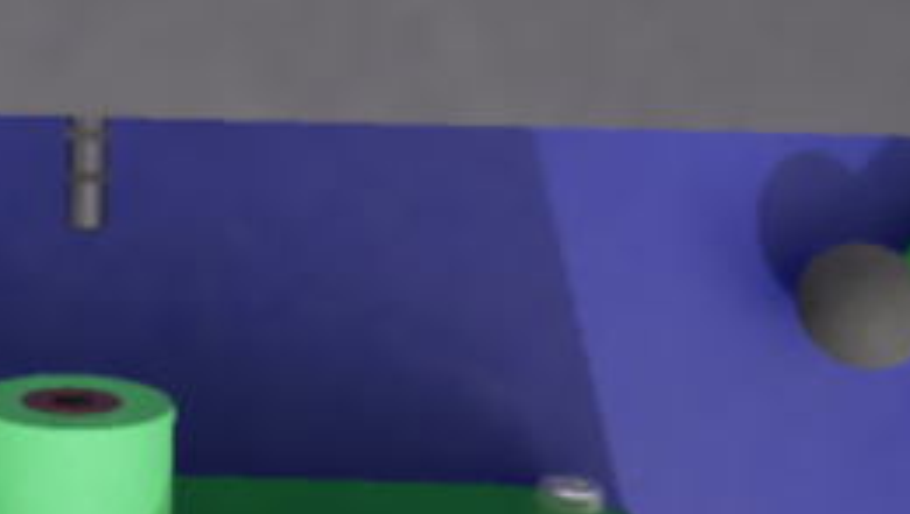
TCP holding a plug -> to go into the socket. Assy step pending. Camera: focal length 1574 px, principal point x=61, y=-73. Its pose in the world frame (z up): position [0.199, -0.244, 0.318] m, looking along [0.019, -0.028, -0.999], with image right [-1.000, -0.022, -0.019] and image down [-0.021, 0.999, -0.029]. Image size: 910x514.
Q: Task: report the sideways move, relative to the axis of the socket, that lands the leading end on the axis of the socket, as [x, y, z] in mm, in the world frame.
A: [0.9, 0.0, 0.9]

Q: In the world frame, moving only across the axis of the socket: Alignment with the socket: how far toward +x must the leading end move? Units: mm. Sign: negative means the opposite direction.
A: 0.9

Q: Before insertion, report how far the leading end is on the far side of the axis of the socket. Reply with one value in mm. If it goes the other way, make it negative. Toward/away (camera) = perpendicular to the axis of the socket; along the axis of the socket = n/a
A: 0.9

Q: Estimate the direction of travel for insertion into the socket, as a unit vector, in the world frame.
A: [0.00, 1.00, 0.00]

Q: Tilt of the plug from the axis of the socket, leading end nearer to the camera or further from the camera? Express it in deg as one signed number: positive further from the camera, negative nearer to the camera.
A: 3
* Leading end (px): x=85, y=228
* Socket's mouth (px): x=71, y=401
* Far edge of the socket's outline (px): x=72, y=395
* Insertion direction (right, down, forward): [-0.02, 1.00, -0.03]
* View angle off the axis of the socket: 75 degrees
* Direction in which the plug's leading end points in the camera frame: [-0.02, 1.00, 0.02]
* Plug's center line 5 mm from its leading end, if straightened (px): x=87, y=170
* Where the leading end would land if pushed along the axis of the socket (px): x=82, y=398
